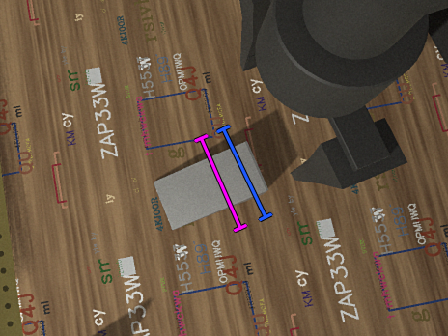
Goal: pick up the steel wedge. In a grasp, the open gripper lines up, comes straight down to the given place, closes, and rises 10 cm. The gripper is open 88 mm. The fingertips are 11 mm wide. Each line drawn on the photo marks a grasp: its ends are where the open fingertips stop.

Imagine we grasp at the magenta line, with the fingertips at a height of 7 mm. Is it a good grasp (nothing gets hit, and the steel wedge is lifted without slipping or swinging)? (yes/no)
yes
